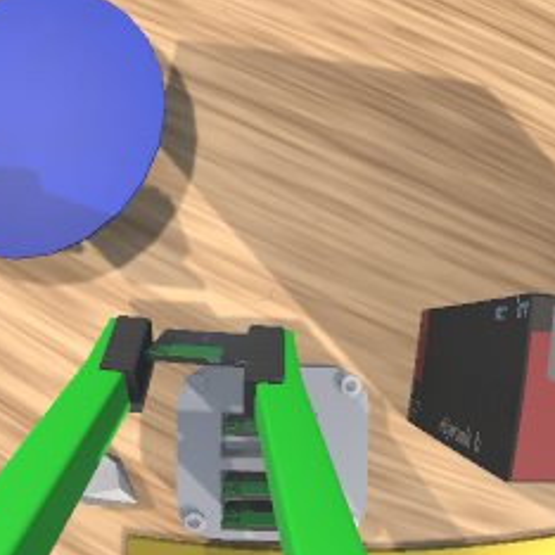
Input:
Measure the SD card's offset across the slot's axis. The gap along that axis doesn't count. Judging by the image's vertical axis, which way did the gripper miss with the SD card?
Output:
Up
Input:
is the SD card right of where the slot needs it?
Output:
no
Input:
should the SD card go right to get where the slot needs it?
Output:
yes
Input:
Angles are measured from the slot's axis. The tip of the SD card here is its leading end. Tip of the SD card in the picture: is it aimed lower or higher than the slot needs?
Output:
higher
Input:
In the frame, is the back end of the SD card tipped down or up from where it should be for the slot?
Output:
down
